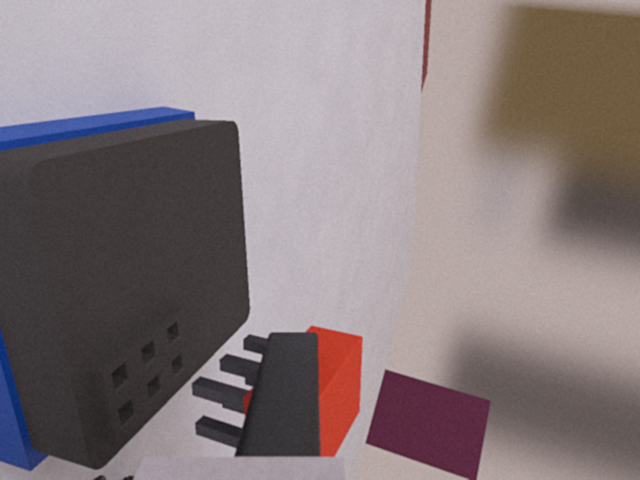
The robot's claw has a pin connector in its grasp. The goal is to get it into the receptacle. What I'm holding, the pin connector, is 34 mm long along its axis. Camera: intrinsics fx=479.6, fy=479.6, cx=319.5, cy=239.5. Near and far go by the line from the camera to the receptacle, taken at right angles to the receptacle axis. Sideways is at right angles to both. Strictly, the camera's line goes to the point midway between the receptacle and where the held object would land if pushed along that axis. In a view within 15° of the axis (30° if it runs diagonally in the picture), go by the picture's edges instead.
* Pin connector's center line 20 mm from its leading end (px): [287, 398]
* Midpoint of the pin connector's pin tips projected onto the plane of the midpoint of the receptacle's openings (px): [152, 364]

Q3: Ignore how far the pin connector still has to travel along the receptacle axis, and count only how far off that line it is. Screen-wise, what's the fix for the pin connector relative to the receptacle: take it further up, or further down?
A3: Take it further down on the screen.

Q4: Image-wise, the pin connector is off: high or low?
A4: High

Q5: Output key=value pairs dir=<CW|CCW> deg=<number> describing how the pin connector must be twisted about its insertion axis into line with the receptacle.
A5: dir=CCW deg=2.2

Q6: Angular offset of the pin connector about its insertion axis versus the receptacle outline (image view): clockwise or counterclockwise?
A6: clockwise
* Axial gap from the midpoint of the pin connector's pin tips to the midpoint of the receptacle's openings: 24 mm

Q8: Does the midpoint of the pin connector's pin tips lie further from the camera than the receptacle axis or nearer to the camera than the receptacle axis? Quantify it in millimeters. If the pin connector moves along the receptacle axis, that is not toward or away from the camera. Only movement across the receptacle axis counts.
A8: 1 mm nearer

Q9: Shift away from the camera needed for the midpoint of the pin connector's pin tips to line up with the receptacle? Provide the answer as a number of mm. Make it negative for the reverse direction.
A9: 1
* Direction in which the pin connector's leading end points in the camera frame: [-0.92, -0.13, 0.38]
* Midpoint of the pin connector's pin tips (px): [224, 380]
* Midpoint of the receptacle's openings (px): [153, 370]

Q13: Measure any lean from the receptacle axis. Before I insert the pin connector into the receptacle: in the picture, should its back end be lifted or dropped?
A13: Lifted

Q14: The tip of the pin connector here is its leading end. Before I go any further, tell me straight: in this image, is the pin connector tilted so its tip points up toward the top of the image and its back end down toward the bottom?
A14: Yes
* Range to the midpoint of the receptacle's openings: 15.7 cm

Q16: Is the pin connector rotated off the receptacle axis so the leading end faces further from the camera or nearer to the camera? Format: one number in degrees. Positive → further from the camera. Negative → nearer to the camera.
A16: 3.1

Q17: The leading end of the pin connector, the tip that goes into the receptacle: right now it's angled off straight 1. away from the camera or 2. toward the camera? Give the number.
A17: 1
